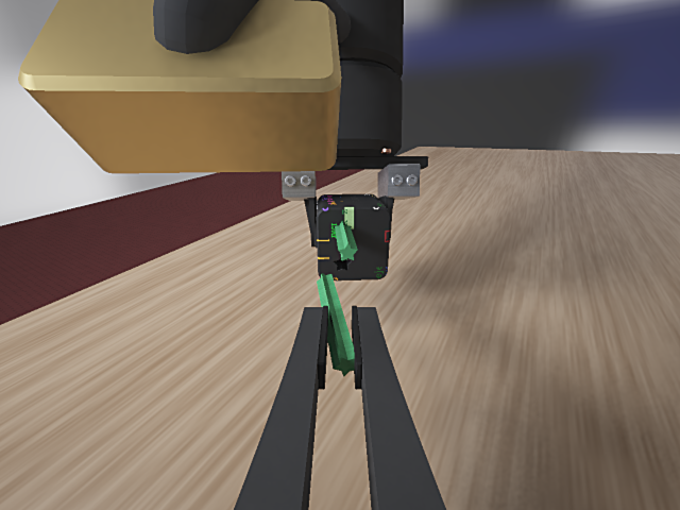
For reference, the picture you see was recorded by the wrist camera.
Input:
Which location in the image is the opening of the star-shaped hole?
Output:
(342, 263)

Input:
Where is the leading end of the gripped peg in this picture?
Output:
(325, 279)

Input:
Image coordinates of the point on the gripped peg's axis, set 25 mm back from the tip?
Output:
(332, 308)

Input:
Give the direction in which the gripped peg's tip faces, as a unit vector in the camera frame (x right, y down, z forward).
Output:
[-0.16, -0.38, 0.91]

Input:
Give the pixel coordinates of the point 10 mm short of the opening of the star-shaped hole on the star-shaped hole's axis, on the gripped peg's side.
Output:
(343, 271)

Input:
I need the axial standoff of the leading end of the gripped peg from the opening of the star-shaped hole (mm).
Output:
18

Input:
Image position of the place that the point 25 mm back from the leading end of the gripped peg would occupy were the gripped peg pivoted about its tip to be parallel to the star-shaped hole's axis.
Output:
(326, 308)

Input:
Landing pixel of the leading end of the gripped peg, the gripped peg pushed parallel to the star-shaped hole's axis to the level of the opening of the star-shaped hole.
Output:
(324, 263)

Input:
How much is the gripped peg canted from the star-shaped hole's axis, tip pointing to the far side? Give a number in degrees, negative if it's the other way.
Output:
-1.4

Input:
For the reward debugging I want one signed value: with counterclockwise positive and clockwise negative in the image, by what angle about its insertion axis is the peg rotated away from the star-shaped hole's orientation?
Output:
24.9°

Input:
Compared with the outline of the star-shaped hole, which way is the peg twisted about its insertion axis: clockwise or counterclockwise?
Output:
It's twisted counterclockwise.

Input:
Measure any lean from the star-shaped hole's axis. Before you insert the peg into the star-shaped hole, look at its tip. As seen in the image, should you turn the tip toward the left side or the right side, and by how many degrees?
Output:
The right side, 5.5 degrees
